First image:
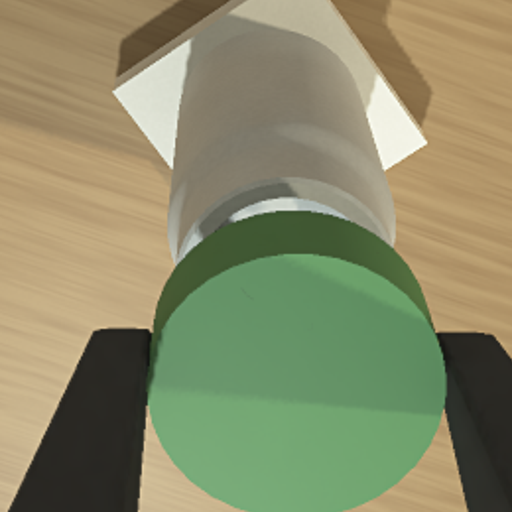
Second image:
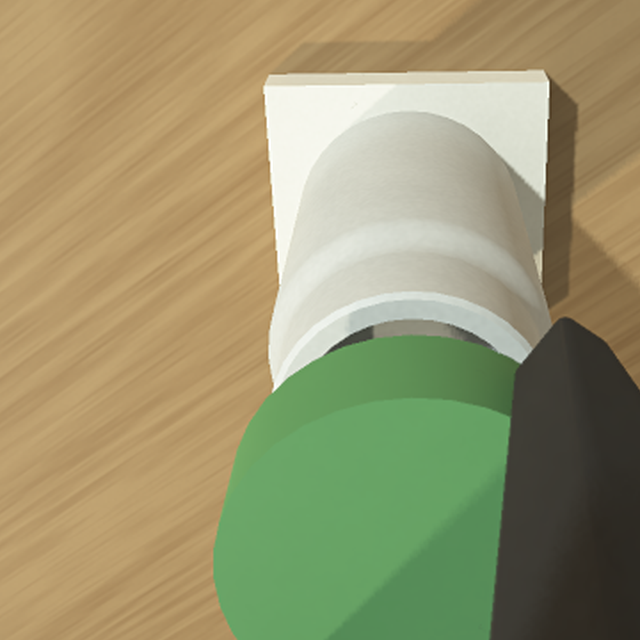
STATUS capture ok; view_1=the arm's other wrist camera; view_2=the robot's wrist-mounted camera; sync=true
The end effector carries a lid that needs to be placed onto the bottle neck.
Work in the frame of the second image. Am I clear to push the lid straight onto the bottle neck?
Yes. It's lined up and straight, so push it straight on.
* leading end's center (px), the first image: (291, 336)
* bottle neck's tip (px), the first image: (286, 283)
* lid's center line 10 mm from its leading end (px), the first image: (295, 384)
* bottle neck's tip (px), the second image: (412, 426)
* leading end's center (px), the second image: (414, 498)
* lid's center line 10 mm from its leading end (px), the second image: (415, 566)
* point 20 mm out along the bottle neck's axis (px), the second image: (414, 544)
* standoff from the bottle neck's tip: 13.1 mm
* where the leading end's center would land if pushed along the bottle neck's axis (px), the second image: (413, 425)
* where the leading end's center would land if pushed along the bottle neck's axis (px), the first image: (286, 283)
